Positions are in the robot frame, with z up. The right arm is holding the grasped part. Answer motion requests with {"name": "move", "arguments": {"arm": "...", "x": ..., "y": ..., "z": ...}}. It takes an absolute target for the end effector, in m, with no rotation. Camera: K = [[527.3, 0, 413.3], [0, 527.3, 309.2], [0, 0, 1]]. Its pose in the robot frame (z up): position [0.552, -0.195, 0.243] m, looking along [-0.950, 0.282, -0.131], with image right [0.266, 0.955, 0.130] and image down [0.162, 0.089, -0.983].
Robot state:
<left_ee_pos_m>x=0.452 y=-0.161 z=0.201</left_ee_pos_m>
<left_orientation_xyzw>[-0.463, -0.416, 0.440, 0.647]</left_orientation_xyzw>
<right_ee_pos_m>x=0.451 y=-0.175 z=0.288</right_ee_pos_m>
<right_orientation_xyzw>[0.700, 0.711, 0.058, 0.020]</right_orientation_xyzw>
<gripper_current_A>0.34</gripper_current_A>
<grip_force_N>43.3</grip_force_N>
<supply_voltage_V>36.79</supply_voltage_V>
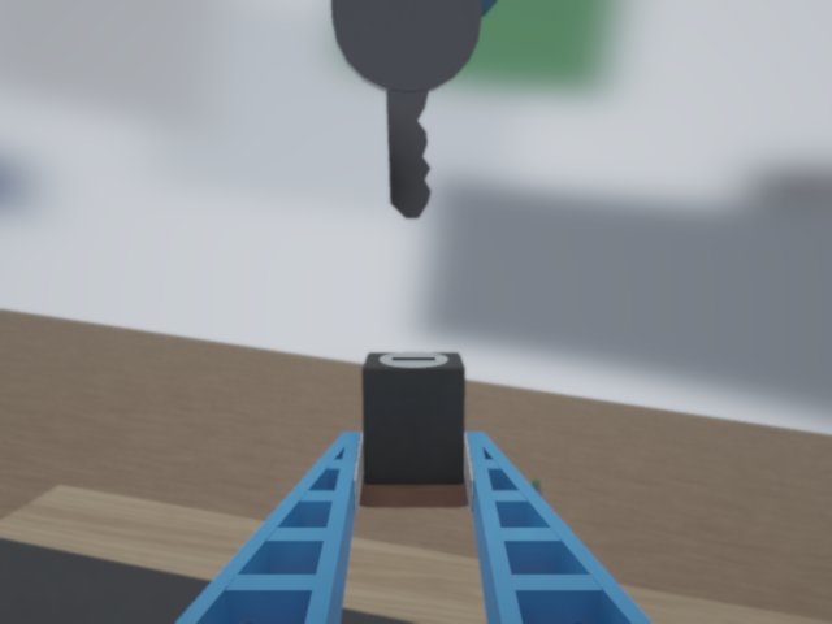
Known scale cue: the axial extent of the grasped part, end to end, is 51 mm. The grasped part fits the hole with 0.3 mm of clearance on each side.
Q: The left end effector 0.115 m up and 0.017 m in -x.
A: {"name": "move", "arguments": {"arm": "left", "x": 0.435, "y": -0.161, "z": 0.316}}

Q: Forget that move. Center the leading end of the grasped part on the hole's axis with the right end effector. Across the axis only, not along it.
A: {"name": "move", "arguments": {"arm": "right", "x": 0.449, "y": -0.174, "z": 0.288}}
